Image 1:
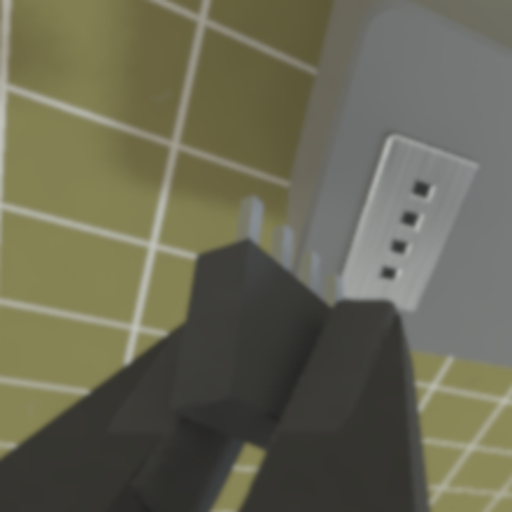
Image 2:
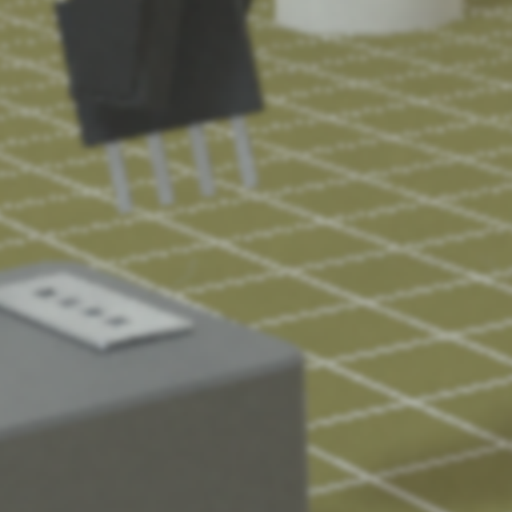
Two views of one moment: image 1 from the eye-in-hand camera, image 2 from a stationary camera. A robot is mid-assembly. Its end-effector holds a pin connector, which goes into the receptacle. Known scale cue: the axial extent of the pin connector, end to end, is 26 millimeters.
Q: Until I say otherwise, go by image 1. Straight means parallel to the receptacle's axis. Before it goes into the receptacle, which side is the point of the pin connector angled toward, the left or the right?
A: It's angled toward the right.
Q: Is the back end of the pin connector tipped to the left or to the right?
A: left
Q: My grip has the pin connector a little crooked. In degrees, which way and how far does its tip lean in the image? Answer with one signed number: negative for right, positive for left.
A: -4°
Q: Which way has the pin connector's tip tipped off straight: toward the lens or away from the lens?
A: Toward the lens, by 15°.
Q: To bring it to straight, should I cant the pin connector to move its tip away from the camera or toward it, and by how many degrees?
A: Tip away from the camera, 15°
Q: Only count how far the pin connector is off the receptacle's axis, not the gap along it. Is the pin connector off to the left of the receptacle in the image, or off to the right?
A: It's off to the left.
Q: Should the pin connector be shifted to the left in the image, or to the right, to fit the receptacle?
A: It should be shifted to the right.
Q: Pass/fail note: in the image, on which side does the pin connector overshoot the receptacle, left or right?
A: Left
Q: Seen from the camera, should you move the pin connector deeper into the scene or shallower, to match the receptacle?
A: Deeper
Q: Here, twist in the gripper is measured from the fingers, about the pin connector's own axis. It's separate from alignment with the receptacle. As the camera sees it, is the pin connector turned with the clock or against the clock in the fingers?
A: against
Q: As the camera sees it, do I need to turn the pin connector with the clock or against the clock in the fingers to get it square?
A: with
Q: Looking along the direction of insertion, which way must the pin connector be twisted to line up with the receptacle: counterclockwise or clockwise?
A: clockwise
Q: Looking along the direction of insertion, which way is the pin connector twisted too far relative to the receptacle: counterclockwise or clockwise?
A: counterclockwise
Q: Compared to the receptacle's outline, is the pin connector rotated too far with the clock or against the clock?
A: against
